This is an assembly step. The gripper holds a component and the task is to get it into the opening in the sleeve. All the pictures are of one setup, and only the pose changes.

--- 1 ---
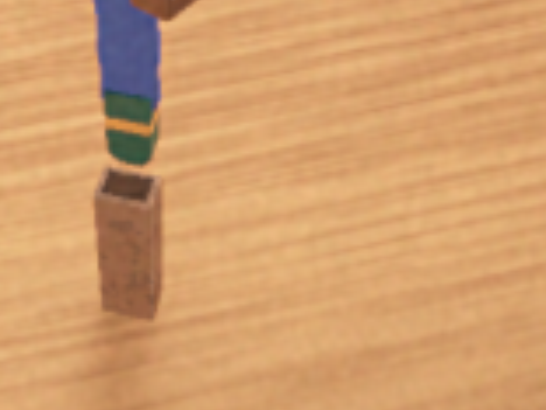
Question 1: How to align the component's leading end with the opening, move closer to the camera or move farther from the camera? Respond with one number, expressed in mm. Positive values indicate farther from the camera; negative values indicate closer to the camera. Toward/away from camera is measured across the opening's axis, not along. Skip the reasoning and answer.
-4.2

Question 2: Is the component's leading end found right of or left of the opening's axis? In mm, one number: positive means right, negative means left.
1.3
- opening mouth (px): (127, 185)
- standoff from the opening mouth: 3.0 mm

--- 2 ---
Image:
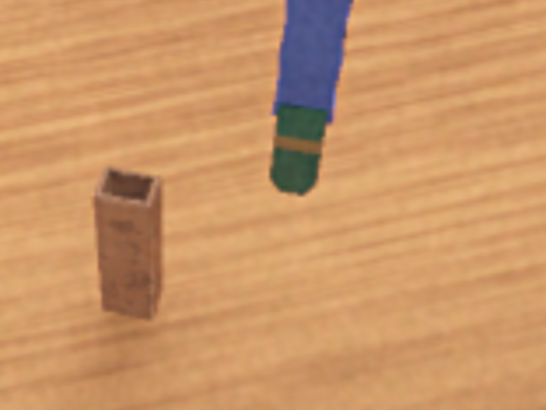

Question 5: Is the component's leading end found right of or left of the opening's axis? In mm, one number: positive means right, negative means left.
31.0
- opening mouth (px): (127, 185)
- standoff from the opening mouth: 0.5 mm

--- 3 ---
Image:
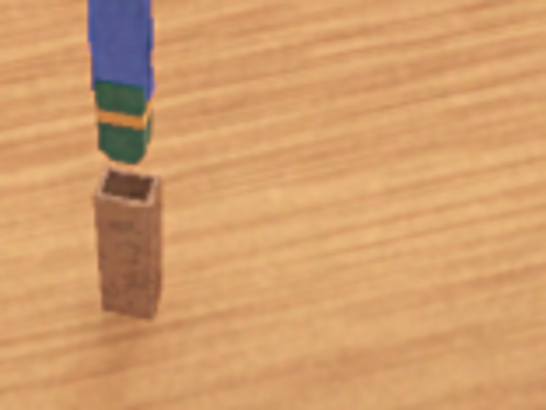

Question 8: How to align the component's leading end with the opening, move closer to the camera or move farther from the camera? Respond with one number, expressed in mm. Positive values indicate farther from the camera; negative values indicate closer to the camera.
0.0

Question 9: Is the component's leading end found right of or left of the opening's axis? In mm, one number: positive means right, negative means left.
0.0
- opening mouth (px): (127, 185)
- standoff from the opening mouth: 7.8 mm
